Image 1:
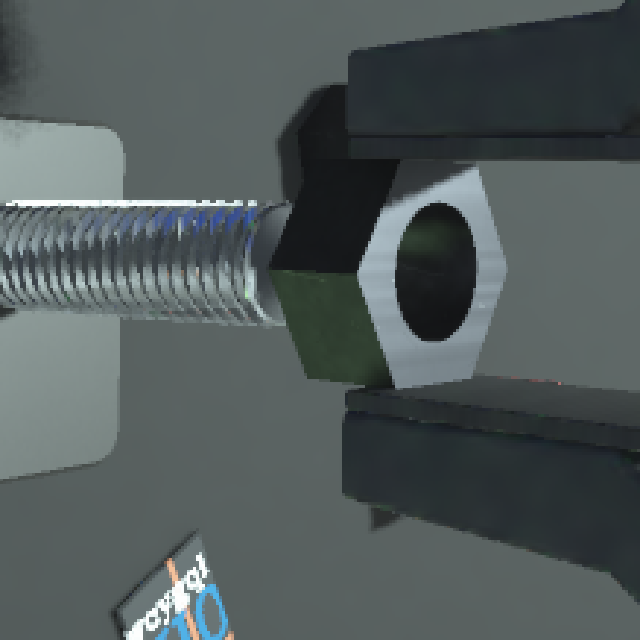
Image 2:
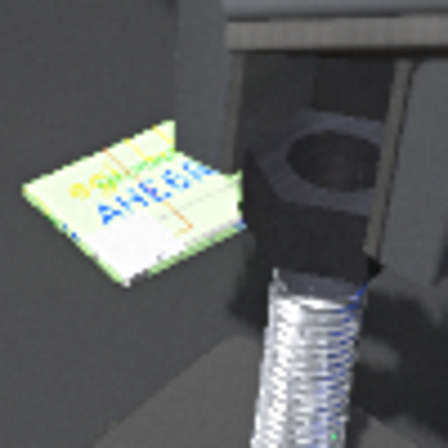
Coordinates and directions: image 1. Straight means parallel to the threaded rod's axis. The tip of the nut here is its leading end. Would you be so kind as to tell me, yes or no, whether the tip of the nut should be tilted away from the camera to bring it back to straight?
No
